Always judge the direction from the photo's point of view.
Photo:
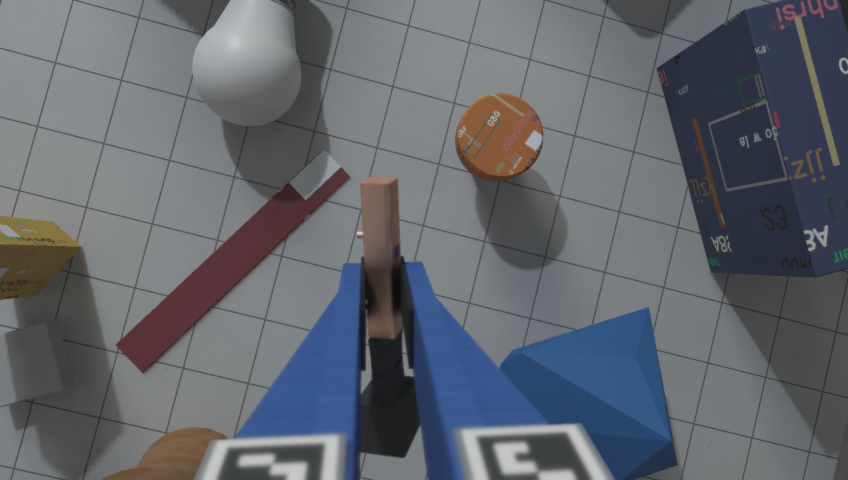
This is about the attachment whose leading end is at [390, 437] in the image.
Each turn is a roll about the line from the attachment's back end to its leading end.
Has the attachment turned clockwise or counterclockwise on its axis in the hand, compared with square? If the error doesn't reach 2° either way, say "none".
Clockwise
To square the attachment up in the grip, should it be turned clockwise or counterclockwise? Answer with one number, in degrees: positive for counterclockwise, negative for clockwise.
19
